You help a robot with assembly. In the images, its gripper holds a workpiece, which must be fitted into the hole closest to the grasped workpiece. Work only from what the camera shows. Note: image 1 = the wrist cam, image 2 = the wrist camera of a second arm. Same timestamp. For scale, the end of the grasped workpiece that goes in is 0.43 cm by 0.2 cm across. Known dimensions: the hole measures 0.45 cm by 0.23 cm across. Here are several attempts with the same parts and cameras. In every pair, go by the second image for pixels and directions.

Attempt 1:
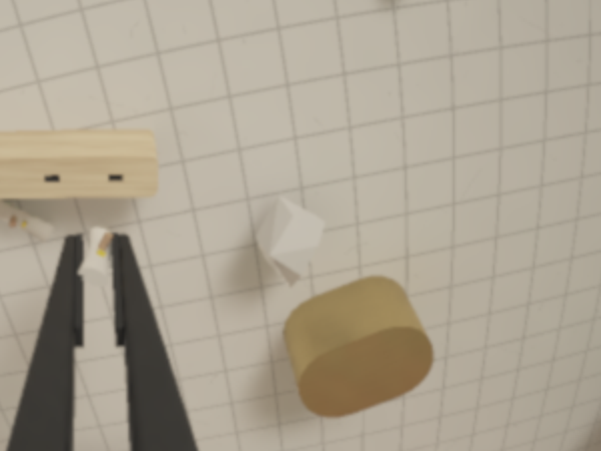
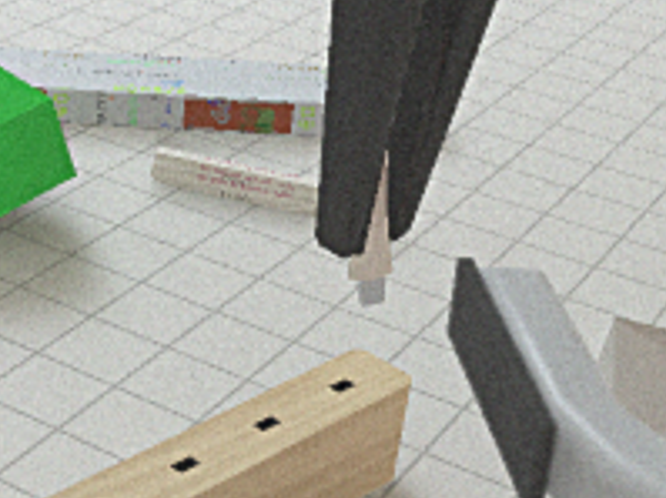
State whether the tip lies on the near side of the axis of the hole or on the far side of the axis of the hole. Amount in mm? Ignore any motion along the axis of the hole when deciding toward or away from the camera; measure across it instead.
near side, 6.3 mm
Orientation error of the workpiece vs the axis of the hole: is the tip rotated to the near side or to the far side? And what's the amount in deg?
near side, 1°
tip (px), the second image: (371, 302)
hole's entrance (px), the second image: (342, 385)
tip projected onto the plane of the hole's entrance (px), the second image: (353, 406)

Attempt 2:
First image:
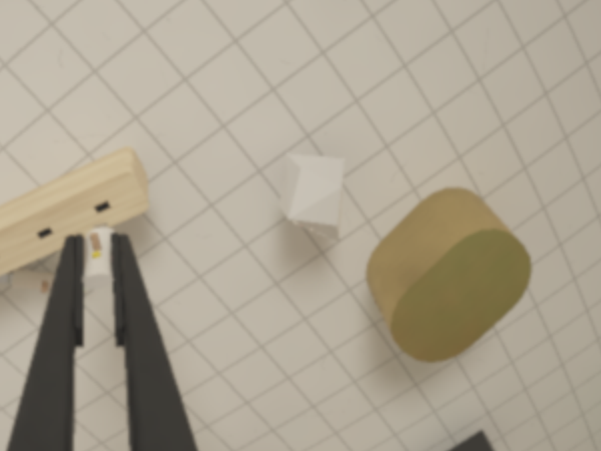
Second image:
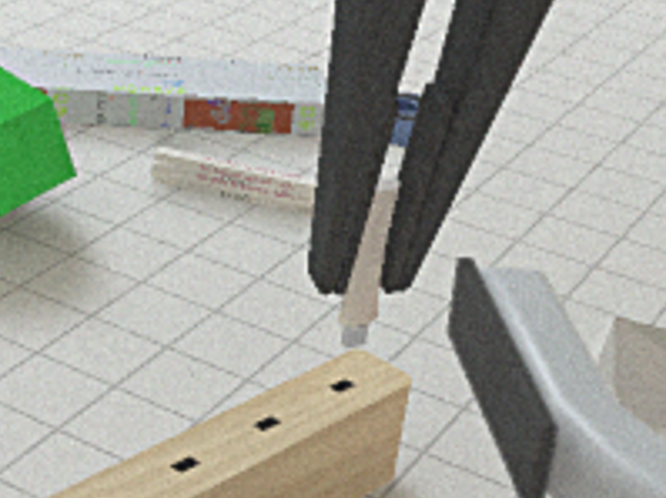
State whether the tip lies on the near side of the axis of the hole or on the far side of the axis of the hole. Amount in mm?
near side, 1.4 mm
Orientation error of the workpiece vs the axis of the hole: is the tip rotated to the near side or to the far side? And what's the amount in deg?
near side, 1°
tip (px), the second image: (353, 344)
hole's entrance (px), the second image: (342, 385)
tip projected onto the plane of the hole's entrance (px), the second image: (345, 390)

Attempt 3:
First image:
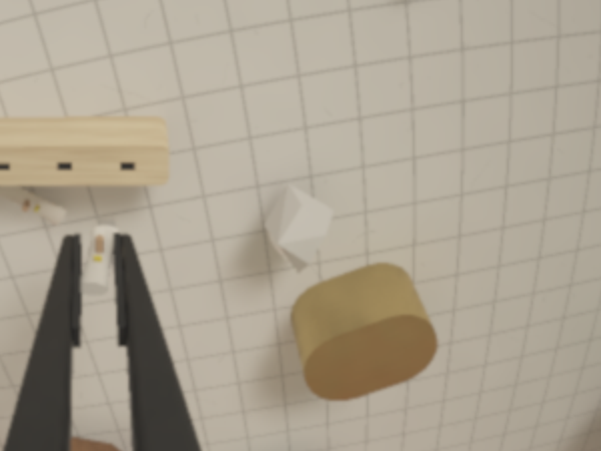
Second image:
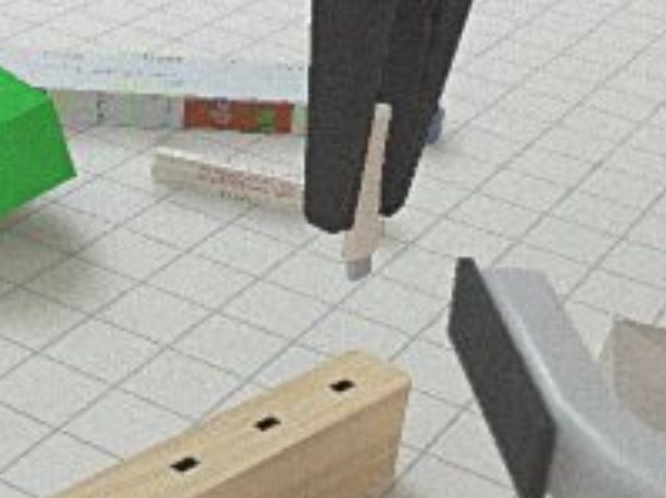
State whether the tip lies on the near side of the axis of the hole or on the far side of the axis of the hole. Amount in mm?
near side, 6.9 mm
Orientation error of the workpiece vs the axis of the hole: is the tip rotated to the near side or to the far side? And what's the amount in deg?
far side, 5°
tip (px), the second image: (358, 276)
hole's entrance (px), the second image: (342, 385)
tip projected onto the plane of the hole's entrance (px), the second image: (337, 405)

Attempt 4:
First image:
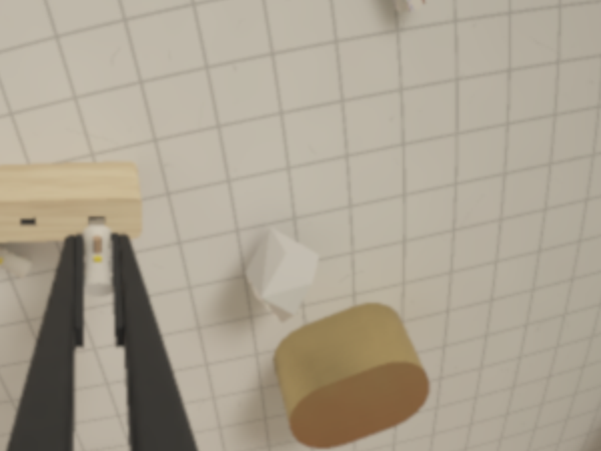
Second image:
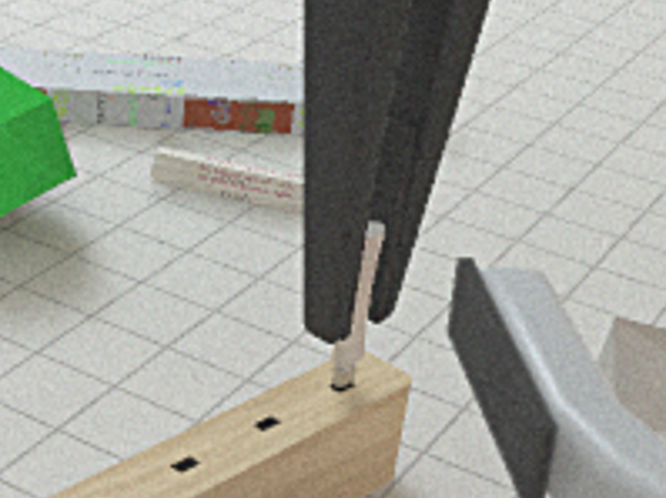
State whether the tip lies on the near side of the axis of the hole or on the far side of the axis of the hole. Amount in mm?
0.0 mm
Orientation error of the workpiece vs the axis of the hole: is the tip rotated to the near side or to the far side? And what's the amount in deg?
0°
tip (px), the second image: (342, 382)
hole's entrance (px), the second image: (342, 385)
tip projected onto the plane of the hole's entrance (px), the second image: (342, 385)

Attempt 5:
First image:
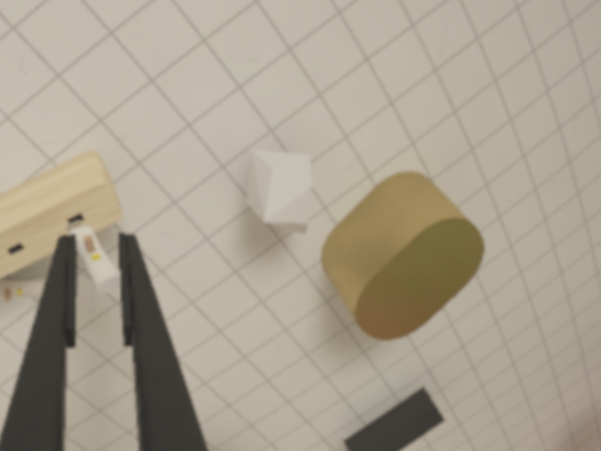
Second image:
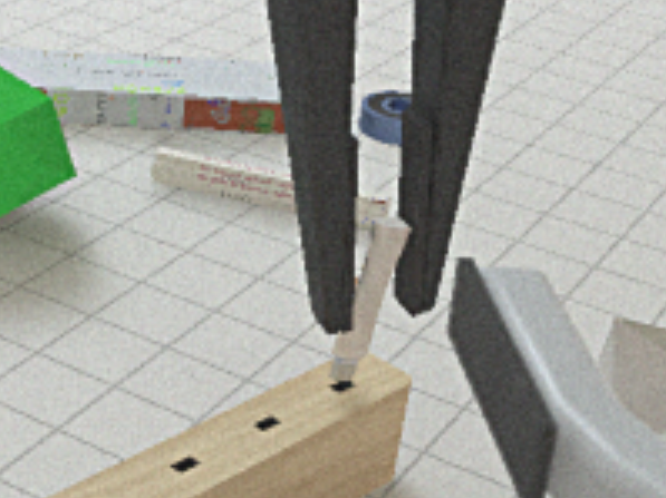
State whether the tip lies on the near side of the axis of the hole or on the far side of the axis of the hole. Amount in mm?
near side, 1.0 mm
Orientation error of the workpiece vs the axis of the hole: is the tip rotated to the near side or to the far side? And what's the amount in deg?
near side, 7°
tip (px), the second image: (340, 378)
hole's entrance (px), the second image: (342, 385)
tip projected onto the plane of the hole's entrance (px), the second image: (338, 388)

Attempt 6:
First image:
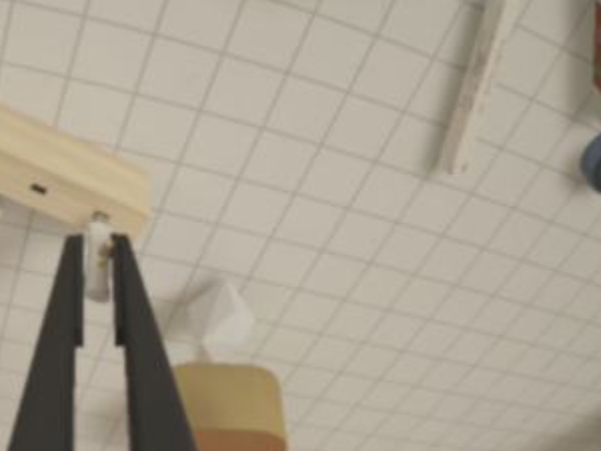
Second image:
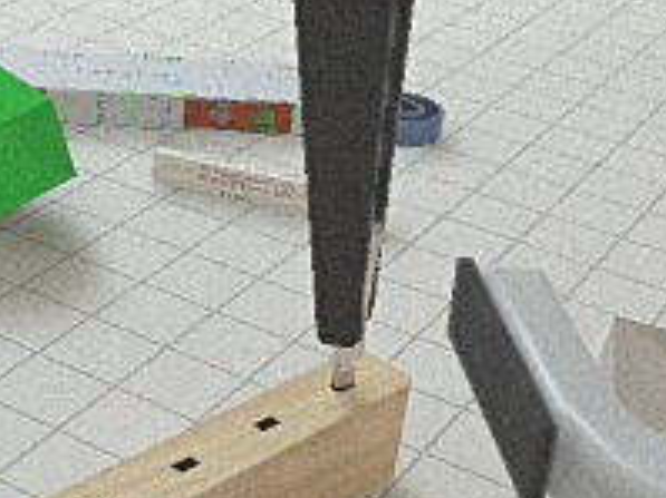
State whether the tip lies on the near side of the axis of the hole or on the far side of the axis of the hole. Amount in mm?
far side, 0.1 mm
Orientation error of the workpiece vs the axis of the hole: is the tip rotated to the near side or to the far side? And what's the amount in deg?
0°
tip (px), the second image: (342, 382)
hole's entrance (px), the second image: (342, 385)
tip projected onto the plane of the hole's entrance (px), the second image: (341, 385)
